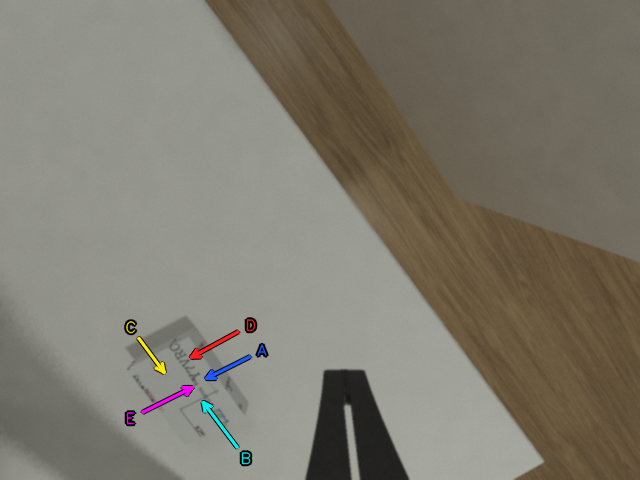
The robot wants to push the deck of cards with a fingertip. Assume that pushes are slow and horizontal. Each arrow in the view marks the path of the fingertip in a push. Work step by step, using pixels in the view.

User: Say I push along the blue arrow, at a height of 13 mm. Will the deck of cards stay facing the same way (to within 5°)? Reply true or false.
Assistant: Center of mass: [190, 386]
Path: [249, 356] to [206, 378]
Looking along the push, its line passes 2 mm right of the center of mass.
That leaves almost no lever to turn it.
Answer: true
